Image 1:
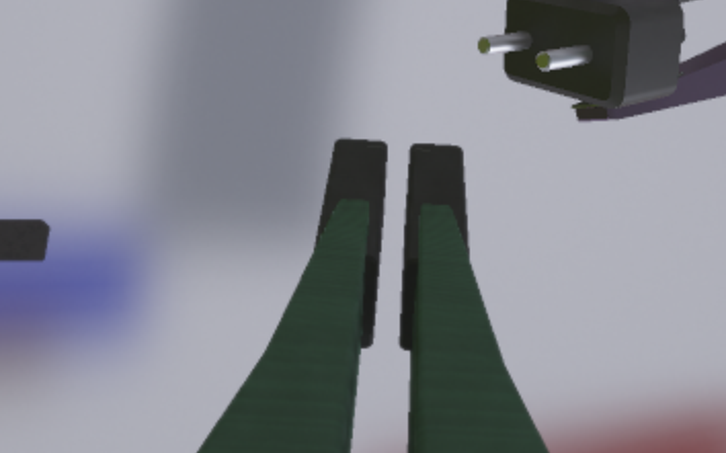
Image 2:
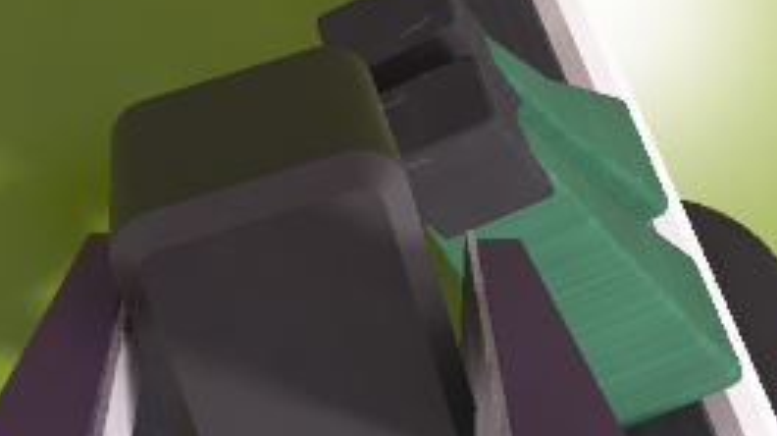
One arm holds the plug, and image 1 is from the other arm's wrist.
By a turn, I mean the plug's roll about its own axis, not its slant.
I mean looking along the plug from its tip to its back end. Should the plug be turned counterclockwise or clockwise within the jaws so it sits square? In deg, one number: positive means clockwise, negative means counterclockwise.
-17
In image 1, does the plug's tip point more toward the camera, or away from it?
Toward
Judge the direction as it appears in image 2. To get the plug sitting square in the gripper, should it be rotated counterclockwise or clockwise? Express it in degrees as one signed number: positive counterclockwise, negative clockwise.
-17
